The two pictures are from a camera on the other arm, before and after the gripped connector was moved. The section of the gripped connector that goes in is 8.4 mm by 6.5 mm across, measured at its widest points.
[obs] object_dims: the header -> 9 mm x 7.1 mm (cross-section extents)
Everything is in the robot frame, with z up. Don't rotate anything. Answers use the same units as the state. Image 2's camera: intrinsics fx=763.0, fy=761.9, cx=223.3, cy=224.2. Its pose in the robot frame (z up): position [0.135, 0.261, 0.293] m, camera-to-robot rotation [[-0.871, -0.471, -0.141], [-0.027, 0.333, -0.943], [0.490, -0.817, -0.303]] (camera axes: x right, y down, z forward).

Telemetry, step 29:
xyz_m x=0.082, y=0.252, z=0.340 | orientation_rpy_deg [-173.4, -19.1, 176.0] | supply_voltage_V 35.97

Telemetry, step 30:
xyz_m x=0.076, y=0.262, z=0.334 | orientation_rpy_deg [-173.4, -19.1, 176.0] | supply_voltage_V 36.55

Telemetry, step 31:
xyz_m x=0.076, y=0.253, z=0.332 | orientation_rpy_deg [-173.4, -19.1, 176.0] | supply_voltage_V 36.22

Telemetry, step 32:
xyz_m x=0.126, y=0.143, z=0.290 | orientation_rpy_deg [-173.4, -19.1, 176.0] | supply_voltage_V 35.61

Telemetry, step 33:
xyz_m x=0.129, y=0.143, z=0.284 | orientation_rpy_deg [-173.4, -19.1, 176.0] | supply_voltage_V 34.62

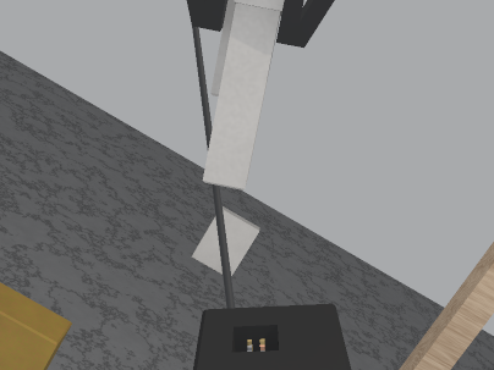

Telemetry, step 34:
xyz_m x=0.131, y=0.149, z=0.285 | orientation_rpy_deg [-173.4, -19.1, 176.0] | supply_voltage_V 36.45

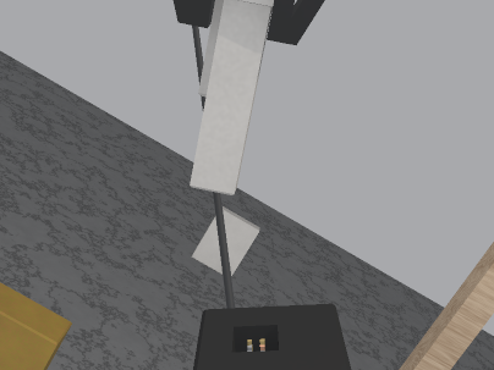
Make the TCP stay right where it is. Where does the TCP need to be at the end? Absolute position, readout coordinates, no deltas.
x=0.131, y=0.149, z=0.285
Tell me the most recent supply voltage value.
36.45 V
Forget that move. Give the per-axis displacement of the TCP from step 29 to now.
x=0.049, y=-0.103, z=-0.055
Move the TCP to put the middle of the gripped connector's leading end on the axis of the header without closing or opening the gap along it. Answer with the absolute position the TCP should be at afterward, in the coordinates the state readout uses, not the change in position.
x=0.127, y=0.151, z=0.288
